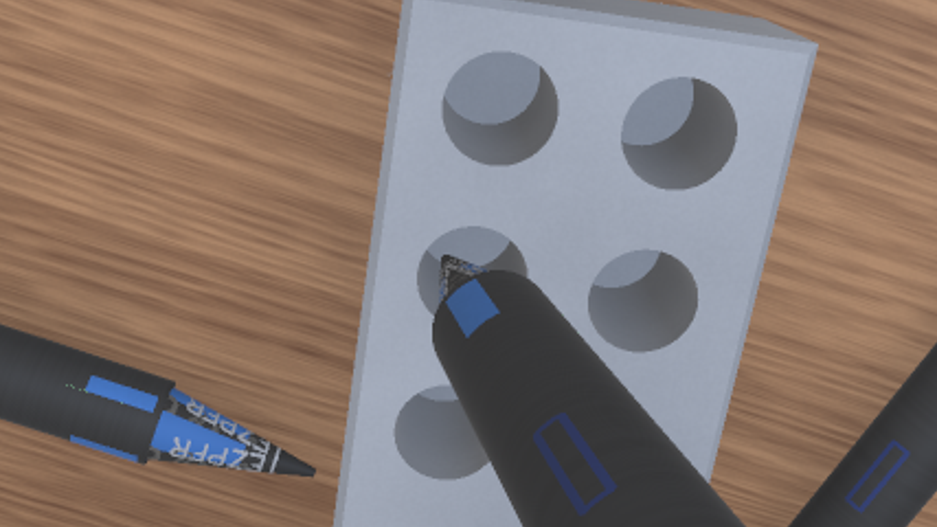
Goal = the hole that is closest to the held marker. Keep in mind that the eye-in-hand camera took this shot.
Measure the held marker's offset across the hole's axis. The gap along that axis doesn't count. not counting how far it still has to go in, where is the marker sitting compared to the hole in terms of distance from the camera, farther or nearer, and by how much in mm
nearer, 4 mm
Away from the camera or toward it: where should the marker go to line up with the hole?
Away from it
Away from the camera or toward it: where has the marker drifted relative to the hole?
Toward it
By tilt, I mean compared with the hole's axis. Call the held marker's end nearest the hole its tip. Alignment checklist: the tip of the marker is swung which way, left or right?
left
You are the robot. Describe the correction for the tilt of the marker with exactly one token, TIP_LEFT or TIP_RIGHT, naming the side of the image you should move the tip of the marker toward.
TIP_RIGHT
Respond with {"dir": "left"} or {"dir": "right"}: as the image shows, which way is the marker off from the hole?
{"dir": "left"}
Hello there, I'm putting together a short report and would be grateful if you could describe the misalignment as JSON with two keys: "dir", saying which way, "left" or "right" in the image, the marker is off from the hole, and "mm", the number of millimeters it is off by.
{"dir": "left", "mm": 4}
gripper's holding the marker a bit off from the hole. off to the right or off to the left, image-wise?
to the left
